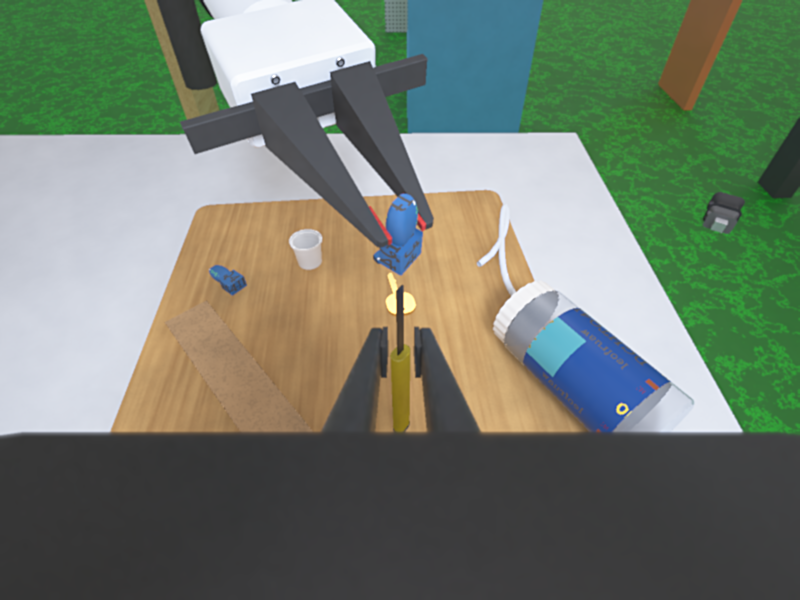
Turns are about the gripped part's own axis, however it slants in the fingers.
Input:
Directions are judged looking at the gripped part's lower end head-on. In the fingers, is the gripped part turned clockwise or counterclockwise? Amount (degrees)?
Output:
26° clockwise
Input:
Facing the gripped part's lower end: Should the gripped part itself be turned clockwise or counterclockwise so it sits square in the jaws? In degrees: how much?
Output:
26° counterclockwise
